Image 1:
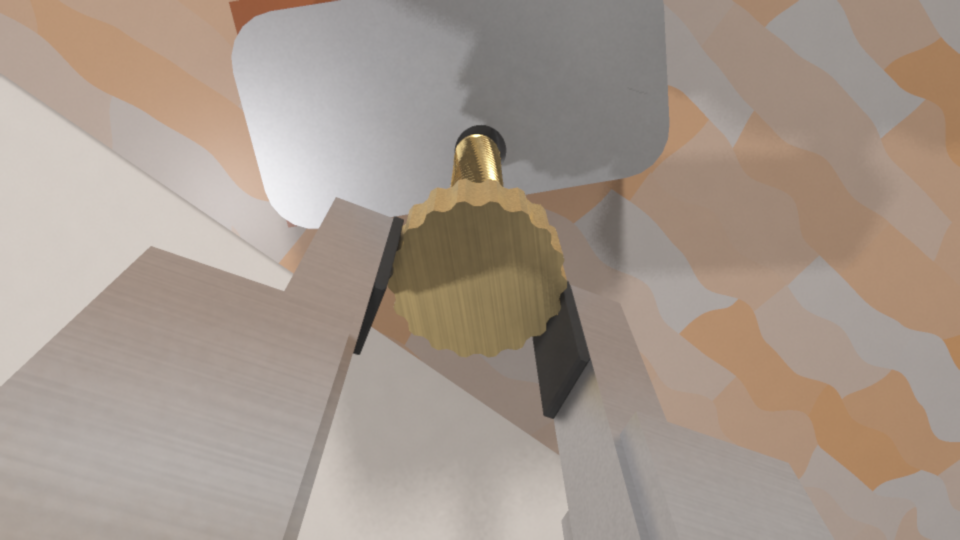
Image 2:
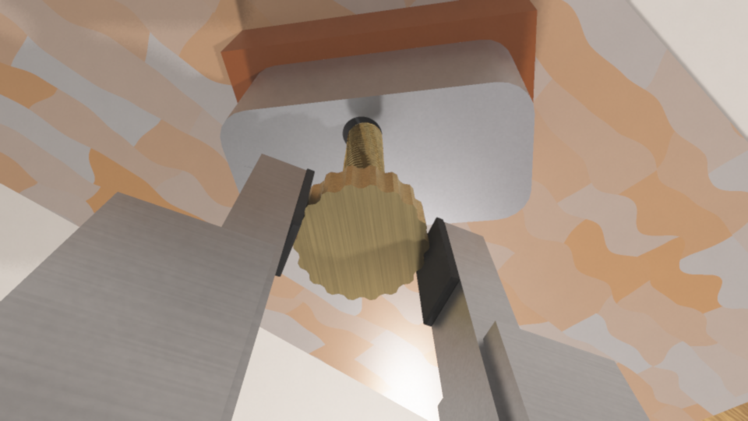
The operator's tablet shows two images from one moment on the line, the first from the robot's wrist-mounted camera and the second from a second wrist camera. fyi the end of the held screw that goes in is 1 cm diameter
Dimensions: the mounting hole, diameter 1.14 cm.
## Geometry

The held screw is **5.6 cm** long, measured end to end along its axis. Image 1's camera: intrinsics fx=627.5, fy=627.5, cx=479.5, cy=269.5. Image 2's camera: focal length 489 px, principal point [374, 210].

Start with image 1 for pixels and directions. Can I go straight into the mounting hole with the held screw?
No. Swing the held screw's back end 4° to the right and 9° toward the top of the picture, pivoting on its leading end. Shift the held screw 1 mm to the right and 1 mm toward the top of the picture. Then slide it straight in.
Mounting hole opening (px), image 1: [480, 151]
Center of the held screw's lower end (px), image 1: [477, 156]
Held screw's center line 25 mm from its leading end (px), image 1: [477, 199]
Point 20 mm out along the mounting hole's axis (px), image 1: [489, 167]
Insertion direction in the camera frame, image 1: [-0.08, -0.33, 0.94]
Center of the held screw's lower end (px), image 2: [364, 139]
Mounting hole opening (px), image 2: [362, 134]
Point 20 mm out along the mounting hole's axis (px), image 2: [355, 171]
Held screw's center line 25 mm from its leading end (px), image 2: [363, 174]
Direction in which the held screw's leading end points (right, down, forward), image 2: [-0.01, -0.46, 0.89]
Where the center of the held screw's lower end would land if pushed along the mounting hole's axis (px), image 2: [365, 133]
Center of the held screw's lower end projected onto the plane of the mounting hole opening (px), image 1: [475, 153]
